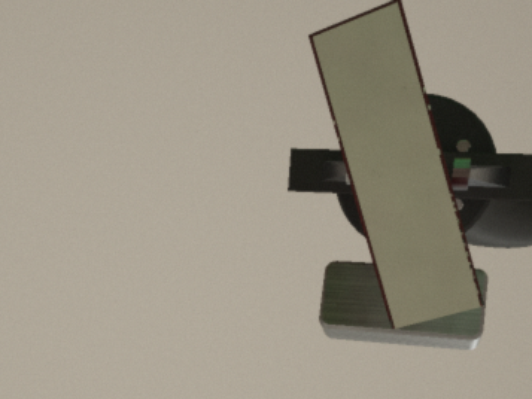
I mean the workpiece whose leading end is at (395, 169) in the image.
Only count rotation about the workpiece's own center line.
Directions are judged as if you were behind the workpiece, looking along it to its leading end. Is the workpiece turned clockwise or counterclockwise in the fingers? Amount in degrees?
clockwise, 21°

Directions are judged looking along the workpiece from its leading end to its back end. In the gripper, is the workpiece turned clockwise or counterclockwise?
counterclockwise

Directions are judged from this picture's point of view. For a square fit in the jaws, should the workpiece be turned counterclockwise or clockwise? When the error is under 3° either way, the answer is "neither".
clockwise

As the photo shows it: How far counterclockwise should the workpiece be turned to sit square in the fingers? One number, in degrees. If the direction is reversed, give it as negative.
-21
